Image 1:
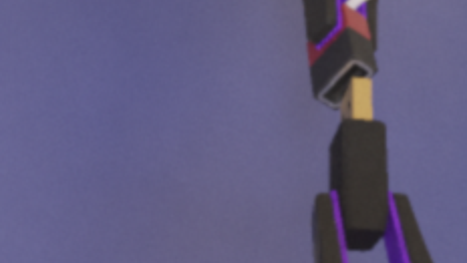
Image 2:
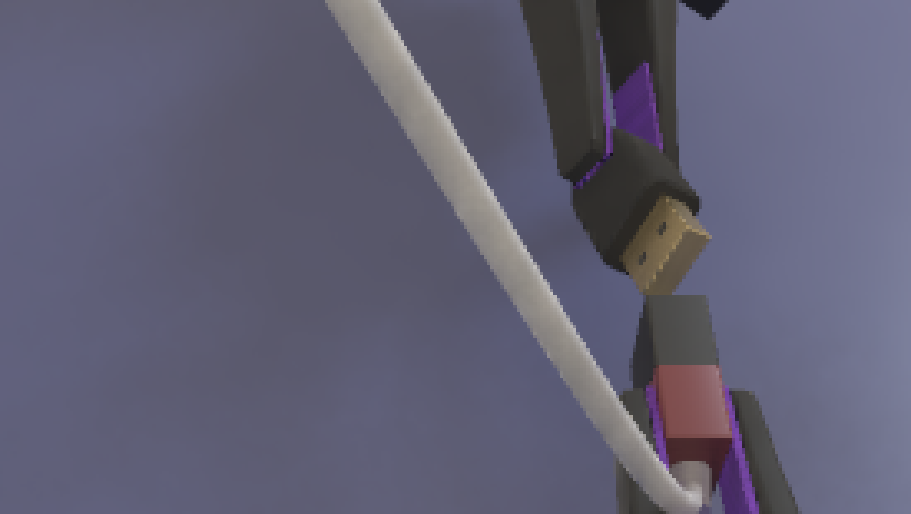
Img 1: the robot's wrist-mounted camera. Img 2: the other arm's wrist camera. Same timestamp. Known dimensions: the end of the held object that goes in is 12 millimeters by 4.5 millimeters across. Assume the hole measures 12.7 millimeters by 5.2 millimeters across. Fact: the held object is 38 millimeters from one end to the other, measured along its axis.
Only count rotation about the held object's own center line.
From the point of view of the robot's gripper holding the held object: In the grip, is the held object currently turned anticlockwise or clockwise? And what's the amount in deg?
Clockwise, 3 degrees
